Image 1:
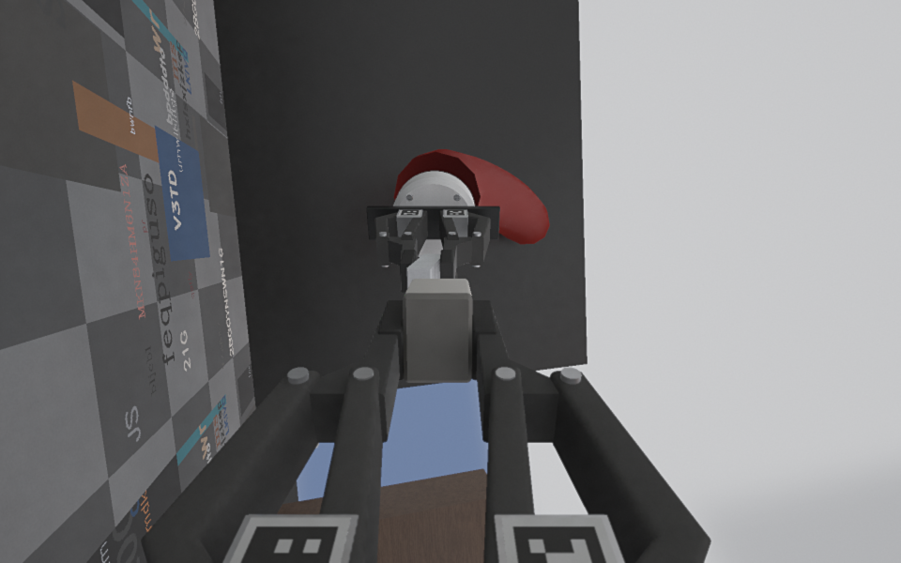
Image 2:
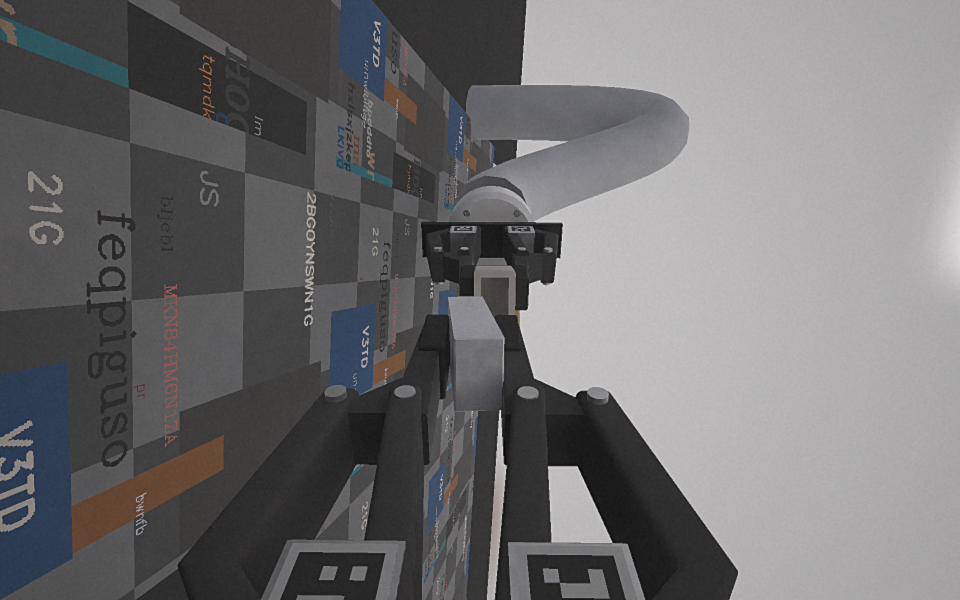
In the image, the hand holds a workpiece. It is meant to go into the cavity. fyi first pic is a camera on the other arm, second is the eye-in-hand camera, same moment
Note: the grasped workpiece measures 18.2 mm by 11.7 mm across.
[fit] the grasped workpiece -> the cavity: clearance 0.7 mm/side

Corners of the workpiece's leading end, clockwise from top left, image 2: (447, 296), (482, 296), (481, 347), (448, 347)
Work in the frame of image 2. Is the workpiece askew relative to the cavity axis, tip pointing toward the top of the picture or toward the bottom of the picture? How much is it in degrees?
Up, 2°
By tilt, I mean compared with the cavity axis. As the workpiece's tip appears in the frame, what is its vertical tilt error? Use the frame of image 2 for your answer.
Tip tilted up
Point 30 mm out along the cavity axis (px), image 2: (496, 309)
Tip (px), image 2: (465, 322)
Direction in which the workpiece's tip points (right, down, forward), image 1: [-0.10, 0.20, -0.97]
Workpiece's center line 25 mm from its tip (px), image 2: (470, 342)
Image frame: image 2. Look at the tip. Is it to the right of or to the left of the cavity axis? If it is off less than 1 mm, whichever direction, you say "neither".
Left
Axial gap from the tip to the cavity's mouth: 59 mm
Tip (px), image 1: (419, 287)
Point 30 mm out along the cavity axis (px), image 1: (441, 297)
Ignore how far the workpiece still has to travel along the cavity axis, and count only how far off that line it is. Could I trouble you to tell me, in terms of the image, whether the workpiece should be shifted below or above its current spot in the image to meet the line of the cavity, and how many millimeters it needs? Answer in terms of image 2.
Below, 1 mm
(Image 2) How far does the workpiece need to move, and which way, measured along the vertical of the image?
1 mm toward the bottom
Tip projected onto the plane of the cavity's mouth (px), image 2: (470, 296)
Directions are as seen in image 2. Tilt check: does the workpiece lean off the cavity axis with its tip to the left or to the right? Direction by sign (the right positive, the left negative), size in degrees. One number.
-6
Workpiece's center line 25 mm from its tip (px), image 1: (427, 277)
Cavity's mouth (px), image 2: (494, 298)
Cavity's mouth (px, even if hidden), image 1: (440, 315)
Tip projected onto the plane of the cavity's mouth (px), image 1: (407, 317)
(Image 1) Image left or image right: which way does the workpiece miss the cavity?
Image left
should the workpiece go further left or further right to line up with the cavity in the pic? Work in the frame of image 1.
further right
